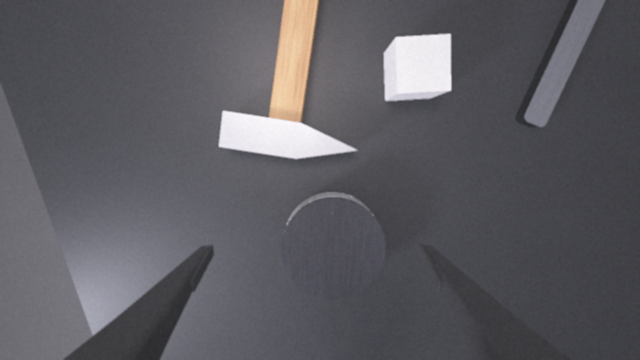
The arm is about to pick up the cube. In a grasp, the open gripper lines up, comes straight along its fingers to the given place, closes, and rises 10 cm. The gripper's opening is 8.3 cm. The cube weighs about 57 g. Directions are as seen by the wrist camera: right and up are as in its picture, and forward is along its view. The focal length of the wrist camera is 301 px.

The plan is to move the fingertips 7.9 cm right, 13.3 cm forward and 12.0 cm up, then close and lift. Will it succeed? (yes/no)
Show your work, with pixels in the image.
Open fingertips: (363, 71) and (460, 71)
Their height above the table: 0.6 cm
Way in: clear.
The fingers overlap it by 3.5 cm from their tips.
Width at the pads: 3.9 cm
Once gripped, the pads press on it head-on.
Weight: about 57 g
Center of mass: (414, 70)
The pads can hold that.
Answer: yes
